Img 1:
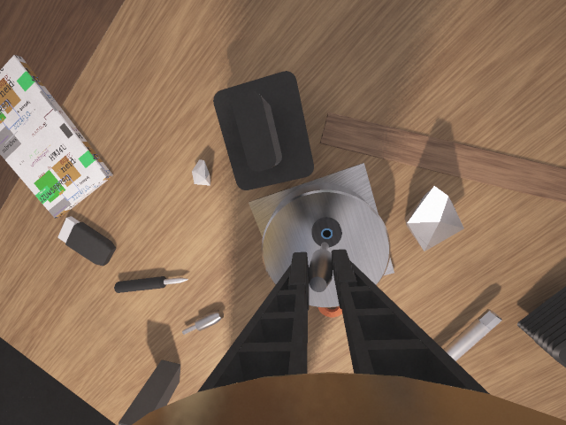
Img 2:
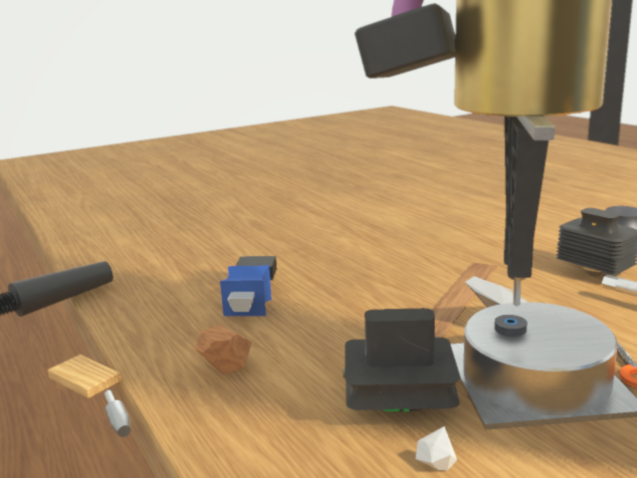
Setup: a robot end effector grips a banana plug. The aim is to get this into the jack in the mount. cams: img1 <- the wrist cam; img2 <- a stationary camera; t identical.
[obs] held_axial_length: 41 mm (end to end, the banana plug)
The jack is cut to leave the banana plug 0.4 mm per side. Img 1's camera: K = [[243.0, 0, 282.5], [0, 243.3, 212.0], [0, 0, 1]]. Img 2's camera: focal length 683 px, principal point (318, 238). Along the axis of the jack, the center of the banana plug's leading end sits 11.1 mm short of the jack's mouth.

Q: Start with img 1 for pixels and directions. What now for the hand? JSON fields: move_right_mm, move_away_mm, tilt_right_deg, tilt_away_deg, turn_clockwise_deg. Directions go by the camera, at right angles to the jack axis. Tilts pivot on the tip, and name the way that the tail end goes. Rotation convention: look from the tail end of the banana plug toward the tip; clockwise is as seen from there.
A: {"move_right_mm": 2.3, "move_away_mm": -2.1, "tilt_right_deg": 7, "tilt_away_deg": 3, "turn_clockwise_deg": 0}
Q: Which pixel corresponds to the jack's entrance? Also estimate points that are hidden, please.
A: (326, 233)
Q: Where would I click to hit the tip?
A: (324, 245)
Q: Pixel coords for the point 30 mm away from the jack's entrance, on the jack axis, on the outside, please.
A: (331, 256)
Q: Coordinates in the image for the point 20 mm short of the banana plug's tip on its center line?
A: (322, 260)
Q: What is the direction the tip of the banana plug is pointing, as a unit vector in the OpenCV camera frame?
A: [0.22, -0.24, 0.94]
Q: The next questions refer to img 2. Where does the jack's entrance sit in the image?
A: (510, 321)
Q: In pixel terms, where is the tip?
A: (516, 304)
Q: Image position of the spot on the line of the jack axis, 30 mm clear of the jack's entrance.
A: (513, 271)
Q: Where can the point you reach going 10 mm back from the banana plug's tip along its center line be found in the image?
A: (517, 288)
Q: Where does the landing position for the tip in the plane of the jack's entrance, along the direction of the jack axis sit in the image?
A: (515, 323)
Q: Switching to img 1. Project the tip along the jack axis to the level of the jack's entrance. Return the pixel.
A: (323, 237)
